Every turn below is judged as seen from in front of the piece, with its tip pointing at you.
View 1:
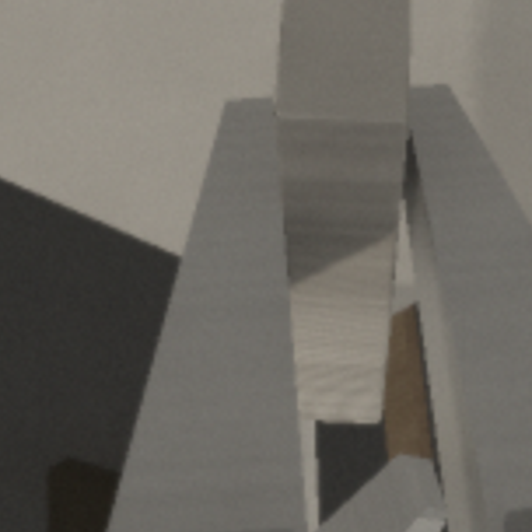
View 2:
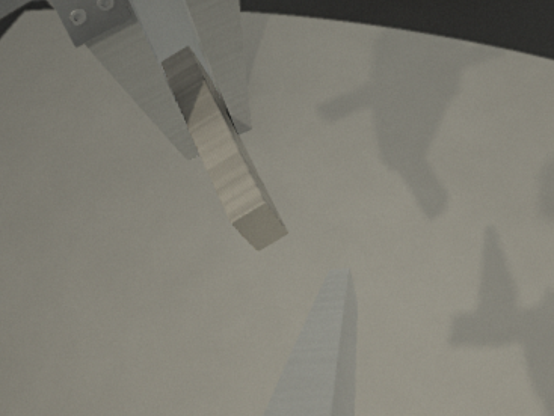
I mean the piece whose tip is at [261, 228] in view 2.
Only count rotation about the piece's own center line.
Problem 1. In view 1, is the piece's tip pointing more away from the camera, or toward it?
Away

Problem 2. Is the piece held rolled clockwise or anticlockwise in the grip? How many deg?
Anticlockwise, 8°

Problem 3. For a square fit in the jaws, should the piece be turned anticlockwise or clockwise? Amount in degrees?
Clockwise, 8°
